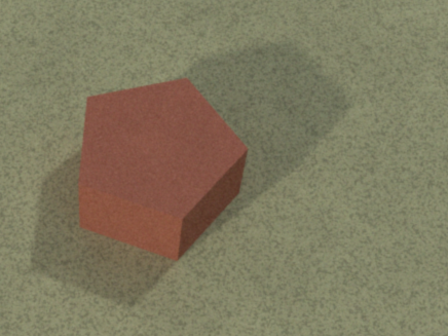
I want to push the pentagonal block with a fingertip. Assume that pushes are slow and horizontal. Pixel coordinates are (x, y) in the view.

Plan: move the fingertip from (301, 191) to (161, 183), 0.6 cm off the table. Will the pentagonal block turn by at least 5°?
No.
